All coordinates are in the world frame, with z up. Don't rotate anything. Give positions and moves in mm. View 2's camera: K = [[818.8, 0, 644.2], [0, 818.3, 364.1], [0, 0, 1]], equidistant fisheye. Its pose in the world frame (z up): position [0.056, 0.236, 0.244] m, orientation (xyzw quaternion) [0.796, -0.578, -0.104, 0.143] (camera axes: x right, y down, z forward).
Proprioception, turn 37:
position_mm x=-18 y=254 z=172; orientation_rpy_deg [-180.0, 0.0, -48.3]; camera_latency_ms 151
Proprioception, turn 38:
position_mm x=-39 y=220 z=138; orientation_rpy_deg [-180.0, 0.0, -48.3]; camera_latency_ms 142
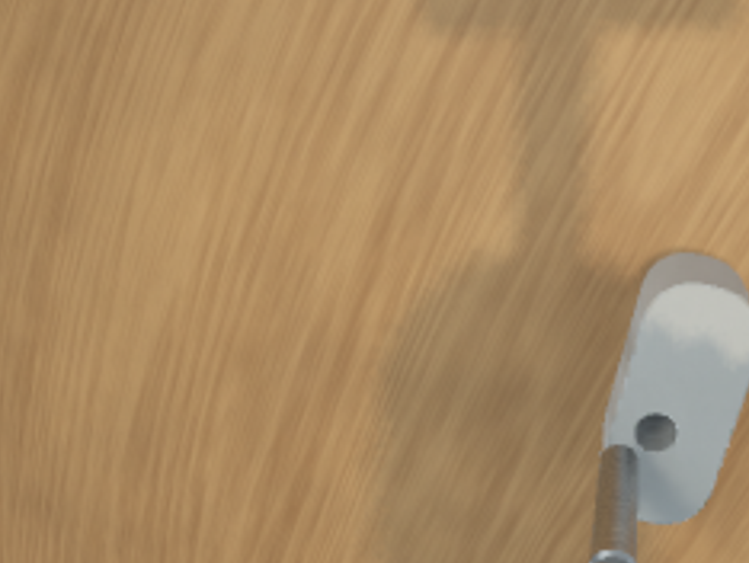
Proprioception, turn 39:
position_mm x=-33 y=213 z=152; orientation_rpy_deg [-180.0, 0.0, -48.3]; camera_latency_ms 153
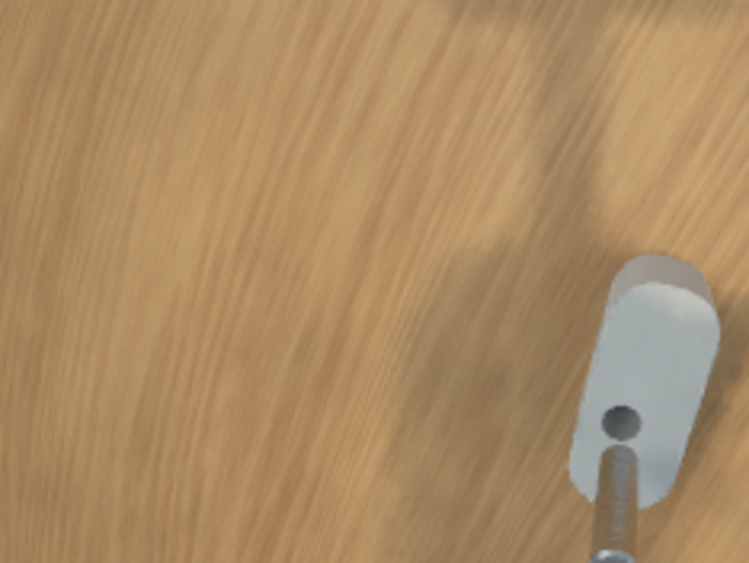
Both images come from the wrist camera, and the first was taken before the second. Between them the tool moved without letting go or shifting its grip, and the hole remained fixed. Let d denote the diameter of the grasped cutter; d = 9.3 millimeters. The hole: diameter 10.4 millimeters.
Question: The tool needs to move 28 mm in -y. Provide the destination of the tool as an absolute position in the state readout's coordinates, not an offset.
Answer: x=-33 y=185 z=152
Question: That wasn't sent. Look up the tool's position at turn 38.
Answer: x=-39 y=220 z=138
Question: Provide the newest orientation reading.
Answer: [-180.0, 0.0, -48.3]
